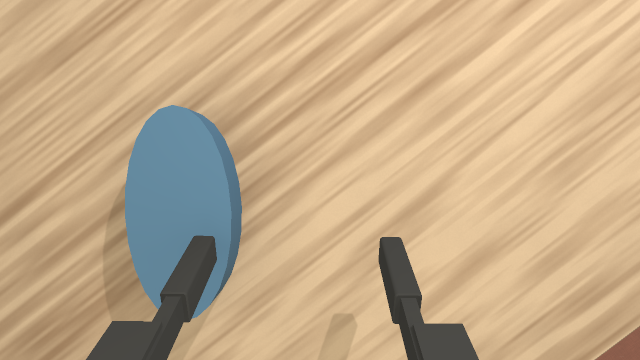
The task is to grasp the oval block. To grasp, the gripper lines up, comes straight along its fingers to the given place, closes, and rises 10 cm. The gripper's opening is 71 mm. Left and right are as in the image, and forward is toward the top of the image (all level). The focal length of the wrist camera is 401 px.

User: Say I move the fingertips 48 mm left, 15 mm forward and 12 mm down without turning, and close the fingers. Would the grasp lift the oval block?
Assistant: Yes
